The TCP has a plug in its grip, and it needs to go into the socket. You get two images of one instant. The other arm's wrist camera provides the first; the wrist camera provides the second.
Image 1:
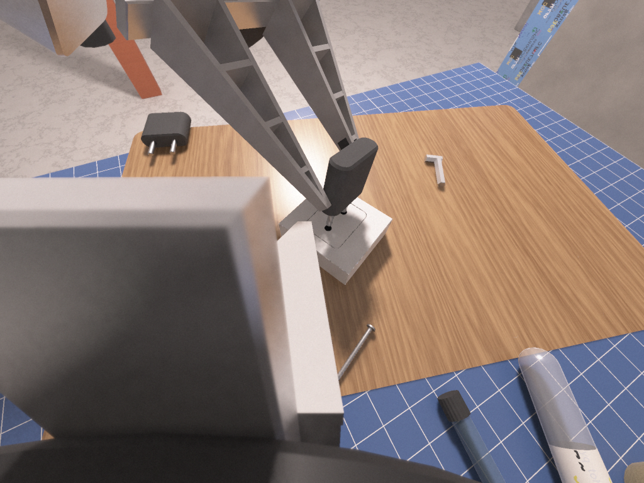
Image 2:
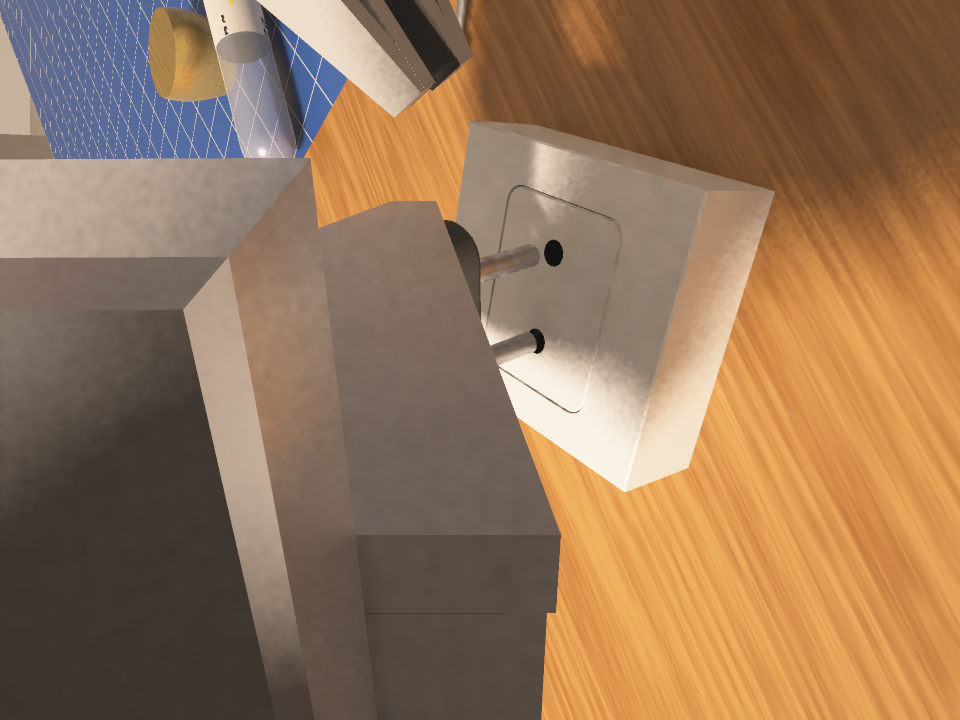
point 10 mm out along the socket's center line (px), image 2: (507, 302)
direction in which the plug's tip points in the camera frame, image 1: [-0.16, 0.60, 0.78]
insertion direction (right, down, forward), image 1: [-0.04, 0.49, 0.87]

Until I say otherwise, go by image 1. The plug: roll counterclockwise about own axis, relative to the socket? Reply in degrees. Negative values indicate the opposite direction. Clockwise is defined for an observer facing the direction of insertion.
1
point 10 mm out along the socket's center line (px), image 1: (337, 211)

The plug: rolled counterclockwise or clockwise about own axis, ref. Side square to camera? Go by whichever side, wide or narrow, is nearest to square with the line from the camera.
clockwise

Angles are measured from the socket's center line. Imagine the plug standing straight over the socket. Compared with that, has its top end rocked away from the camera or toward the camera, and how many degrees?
Away from the camera, 9 degrees.
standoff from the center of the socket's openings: 3.2 mm
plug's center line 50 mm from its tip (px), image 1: (354, 156)
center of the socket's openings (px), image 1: (336, 219)
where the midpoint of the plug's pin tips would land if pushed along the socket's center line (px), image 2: (544, 297)
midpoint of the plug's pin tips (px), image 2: (532, 299)
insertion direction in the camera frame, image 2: [0.77, -0.14, 0.62]

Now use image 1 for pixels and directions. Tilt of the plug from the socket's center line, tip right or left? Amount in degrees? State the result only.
left, 6 degrees

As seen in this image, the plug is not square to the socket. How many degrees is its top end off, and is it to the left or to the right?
6 degrees, to the right
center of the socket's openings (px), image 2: (544, 298)
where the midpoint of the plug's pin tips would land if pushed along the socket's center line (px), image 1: (335, 219)
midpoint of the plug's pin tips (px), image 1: (336, 217)
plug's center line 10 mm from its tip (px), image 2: (493, 312)

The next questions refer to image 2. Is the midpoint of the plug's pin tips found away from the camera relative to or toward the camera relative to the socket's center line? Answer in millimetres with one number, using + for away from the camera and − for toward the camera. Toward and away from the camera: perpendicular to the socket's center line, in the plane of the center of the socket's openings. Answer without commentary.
0.0

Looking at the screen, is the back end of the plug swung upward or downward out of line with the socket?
downward
